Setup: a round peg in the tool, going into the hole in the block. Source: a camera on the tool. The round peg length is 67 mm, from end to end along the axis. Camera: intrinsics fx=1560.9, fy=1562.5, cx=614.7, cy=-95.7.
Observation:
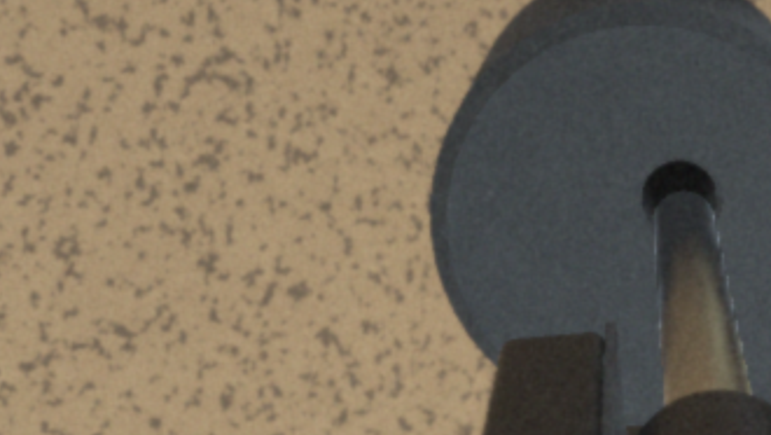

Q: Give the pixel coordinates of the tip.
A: [683, 221]
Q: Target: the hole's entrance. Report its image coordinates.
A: [679, 199]
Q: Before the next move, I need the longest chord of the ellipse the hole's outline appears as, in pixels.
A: 77 px
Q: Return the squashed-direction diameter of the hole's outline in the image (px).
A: 75 px
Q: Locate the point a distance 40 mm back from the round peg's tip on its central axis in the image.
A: [708, 401]
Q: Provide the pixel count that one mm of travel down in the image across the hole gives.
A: 10.3
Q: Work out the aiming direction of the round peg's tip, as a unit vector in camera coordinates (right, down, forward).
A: [0.01, -0.07, 1.00]
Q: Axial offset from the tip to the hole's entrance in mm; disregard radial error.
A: Can't tell exactly when looking along the axis: about 12 to 29 mm. A look from the side would settle it.
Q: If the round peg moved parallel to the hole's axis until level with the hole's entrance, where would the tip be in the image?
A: [678, 179]
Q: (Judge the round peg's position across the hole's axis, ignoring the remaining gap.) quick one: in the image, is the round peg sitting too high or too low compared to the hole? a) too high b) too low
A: a
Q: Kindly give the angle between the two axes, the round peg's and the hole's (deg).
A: 0°
